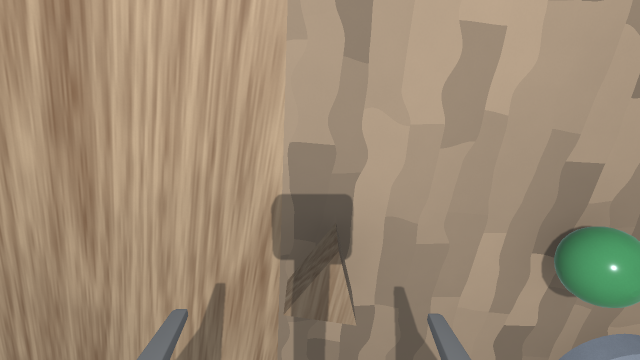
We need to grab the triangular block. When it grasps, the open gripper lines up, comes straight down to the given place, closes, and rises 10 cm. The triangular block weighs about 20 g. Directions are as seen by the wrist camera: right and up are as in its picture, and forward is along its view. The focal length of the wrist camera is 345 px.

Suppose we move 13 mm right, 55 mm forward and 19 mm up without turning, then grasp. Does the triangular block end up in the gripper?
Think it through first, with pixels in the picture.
Open fingertips: (248, 241) and (420, 245)
Their height above the table: 18 mm
Way in: clear.
The fingers overlap it by 12 mm from their tips.
Width at the pads: 4 mm
Once gripped, the pads press on it about 25° from head-on.
Weight: about 20 g
Center of mass: (325, 281), 30 mm horizontally from the middle of where it's gripped
The pads can hold that.
Answer: Yes.

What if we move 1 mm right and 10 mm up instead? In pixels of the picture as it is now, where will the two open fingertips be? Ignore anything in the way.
(189, 288) and (428, 293)

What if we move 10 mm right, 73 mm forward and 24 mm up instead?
(249, 227) and (407, 231)

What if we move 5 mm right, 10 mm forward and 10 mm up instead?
(207, 280) and (431, 284)
